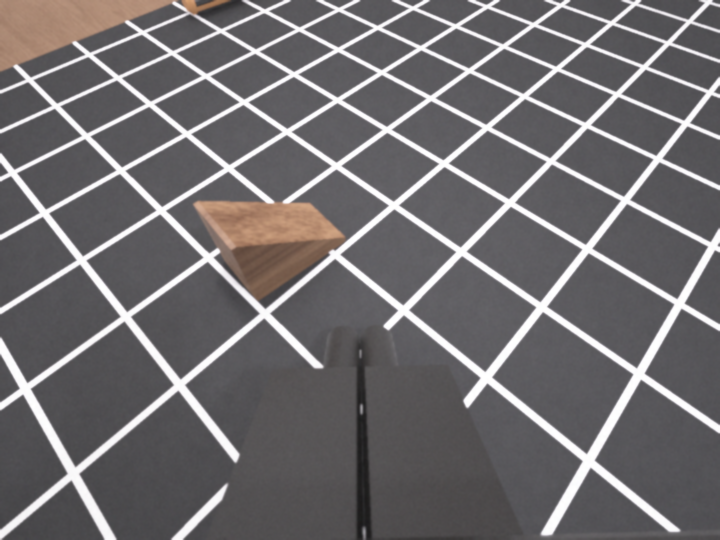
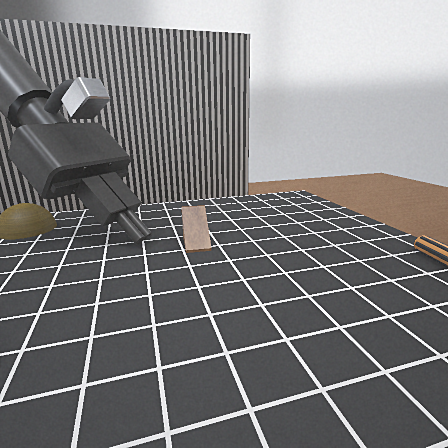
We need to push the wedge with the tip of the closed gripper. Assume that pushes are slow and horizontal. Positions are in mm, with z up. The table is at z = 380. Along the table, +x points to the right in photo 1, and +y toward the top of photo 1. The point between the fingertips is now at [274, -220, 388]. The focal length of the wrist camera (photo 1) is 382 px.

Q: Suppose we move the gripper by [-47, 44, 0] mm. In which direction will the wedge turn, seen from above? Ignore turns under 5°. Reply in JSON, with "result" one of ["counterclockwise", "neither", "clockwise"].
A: {"result": "clockwise"}

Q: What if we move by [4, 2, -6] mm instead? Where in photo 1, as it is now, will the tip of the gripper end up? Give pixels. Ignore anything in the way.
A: [370, 340]
